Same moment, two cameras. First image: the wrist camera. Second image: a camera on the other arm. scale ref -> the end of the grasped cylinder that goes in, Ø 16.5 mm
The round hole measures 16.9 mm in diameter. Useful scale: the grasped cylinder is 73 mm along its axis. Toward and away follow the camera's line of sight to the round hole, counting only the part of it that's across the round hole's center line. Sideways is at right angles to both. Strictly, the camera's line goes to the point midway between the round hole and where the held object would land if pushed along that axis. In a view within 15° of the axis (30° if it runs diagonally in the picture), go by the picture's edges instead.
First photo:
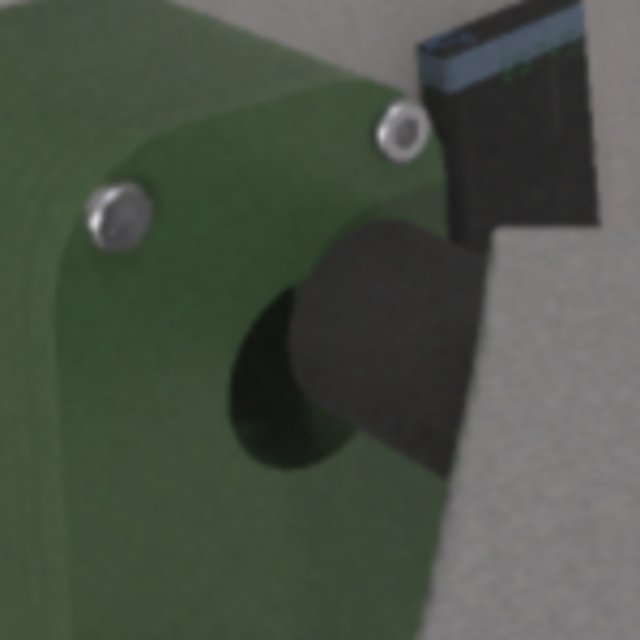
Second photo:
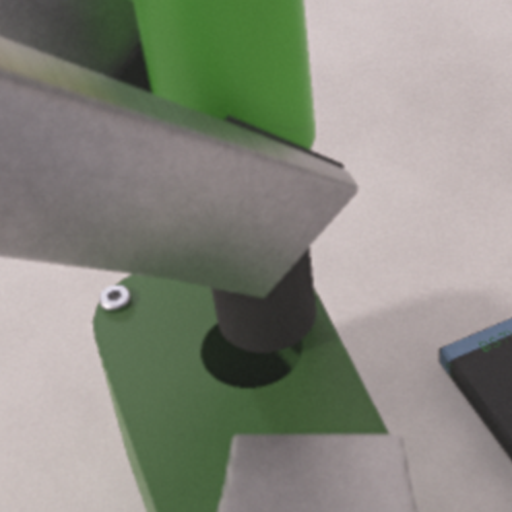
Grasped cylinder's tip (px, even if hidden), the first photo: (357, 308)
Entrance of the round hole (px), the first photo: (312, 371)
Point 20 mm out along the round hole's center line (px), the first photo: (473, 456)
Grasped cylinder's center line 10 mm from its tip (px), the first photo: (433, 349)
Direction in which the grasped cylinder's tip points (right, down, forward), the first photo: [-0.68, -0.22, 0.69]
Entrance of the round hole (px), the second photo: (251, 348)
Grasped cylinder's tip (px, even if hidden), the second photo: (268, 321)
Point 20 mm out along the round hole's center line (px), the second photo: (240, 264)
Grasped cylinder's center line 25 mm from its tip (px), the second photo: (252, 215)
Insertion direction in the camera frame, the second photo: [0.05, 0.61, 0.79]
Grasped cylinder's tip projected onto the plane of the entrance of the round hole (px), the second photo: (268, 322)
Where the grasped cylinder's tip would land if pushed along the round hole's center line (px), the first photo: (354, 307)
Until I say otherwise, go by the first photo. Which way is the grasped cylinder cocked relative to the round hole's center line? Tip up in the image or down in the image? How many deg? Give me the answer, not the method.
1 degree up
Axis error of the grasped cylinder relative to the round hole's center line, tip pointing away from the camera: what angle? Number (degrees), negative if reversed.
1
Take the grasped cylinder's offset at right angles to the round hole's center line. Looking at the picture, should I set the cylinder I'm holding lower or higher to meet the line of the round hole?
lower
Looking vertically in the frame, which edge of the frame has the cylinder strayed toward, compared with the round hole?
The top edge
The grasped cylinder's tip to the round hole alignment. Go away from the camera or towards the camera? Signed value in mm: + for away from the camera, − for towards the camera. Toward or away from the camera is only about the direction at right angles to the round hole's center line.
-1
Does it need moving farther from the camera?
No.
